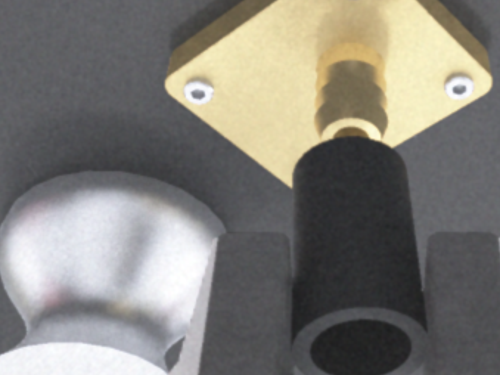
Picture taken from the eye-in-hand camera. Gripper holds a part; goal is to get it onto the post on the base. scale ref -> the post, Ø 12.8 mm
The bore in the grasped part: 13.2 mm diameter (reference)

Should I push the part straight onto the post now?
No. Swing the part's tail end 3° to the left, pivoting on its leading end. Shift the part 4.0 mm away from the viewer. Then guide it straight on.
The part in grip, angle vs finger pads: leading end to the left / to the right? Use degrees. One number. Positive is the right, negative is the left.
-3
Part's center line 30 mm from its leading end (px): (360, 345)
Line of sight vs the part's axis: 46°
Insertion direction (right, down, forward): [-0.01, -0.62, 0.79]
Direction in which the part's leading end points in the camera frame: [-0.05, -0.60, 0.80]
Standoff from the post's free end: 11.9 mm
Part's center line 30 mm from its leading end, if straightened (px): (350, 348)
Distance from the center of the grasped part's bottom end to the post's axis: 4.0 mm
